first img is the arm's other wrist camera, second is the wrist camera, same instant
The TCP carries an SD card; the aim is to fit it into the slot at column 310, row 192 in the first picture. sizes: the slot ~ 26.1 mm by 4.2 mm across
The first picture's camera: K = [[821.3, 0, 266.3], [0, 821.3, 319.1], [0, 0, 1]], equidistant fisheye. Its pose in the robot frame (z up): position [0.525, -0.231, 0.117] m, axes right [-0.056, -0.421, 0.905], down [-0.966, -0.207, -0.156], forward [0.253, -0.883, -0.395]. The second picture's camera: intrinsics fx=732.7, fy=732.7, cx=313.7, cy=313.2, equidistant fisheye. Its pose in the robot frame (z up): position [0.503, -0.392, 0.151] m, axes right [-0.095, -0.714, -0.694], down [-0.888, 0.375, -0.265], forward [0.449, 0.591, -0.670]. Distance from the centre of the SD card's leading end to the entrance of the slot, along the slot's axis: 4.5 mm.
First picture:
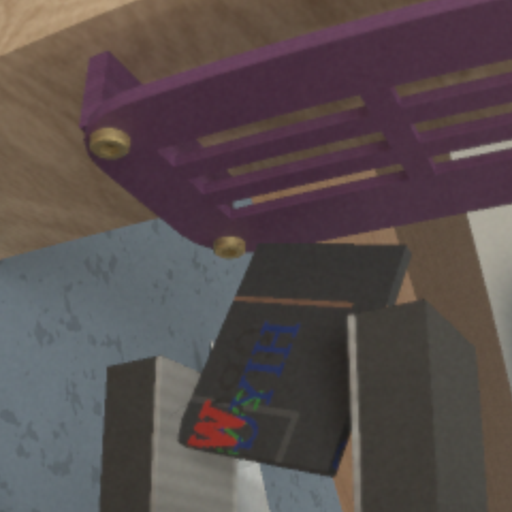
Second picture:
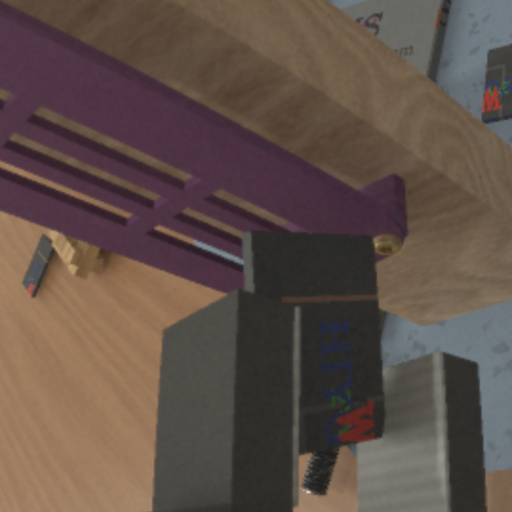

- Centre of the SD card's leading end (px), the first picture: (331, 247)
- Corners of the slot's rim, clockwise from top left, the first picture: (216, 206), (400, 163), (409, 179), (230, 219)
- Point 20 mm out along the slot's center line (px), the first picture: (314, 334)
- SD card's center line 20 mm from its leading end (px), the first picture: (282, 374)
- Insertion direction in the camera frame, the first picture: [0.00, -0.93, 0.37]
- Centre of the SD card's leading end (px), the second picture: (312, 233)
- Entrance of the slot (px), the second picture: (275, 224)
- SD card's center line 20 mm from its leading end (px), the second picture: (320, 368)
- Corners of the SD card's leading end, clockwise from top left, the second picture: (241, 232), (250, 229), (373, 235), (364, 237)
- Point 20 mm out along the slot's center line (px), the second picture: (272, 344)
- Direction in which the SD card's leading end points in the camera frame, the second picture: [-0.06, -1.00, 0.02]
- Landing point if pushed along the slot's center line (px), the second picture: (312, 207)
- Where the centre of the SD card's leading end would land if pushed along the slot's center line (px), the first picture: (330, 218)
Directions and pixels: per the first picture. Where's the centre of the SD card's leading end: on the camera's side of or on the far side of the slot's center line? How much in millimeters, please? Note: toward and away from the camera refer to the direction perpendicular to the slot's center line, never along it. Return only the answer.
7.4 mm to the far side
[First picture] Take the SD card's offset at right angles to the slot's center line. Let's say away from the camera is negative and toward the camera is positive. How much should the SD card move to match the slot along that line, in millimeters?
+7.4 mm
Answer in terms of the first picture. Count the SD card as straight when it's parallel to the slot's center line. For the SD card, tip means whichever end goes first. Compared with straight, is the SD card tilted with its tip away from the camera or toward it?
It's tilted with its tip away from the camera.
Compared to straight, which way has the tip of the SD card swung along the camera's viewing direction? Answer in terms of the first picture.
Away from the camera
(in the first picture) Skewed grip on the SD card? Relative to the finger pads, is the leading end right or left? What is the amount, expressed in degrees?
16° right
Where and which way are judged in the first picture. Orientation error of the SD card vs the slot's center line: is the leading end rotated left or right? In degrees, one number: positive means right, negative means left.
20
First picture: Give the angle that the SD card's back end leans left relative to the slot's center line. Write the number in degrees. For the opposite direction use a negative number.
20
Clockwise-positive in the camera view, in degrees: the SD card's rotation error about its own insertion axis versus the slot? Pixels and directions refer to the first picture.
-6°
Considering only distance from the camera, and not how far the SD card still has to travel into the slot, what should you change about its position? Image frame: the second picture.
Move it farther from the camera
